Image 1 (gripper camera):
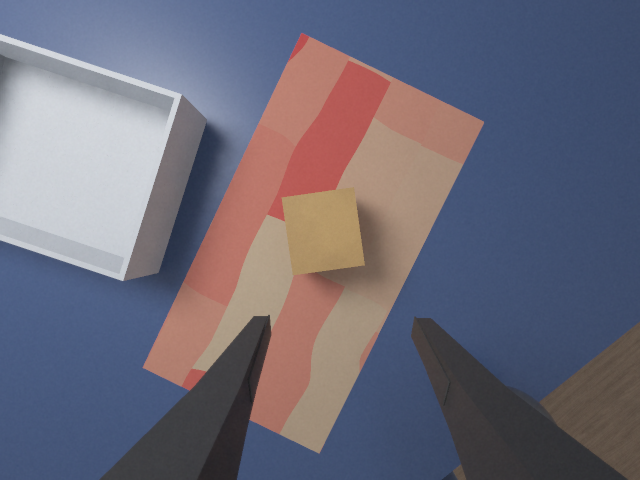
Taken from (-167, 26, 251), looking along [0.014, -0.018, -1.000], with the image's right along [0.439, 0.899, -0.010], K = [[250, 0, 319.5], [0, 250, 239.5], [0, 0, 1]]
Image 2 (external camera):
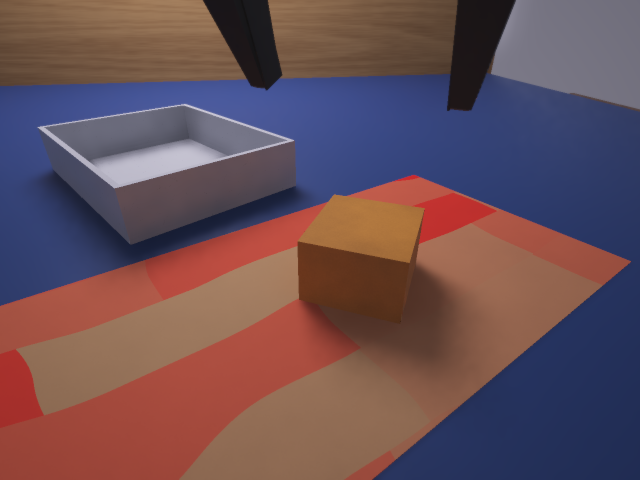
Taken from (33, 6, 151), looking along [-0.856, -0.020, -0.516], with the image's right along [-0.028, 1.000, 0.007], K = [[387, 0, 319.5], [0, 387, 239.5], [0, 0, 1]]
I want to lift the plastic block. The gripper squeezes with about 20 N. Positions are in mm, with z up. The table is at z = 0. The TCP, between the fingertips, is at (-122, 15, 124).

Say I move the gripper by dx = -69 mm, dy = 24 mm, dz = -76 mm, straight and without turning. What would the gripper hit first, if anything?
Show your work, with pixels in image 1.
Path of the gripper's tip: (341, 325) to (324, 202)
Height above the table: 124 mm to 48 mm
Nothing is in the way.
Answer: Nothing

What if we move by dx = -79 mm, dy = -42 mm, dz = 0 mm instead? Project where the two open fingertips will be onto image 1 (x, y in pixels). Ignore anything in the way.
(128, 221) and (269, 222)

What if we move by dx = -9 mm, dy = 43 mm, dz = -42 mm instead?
(334, 262) and (441, 263)
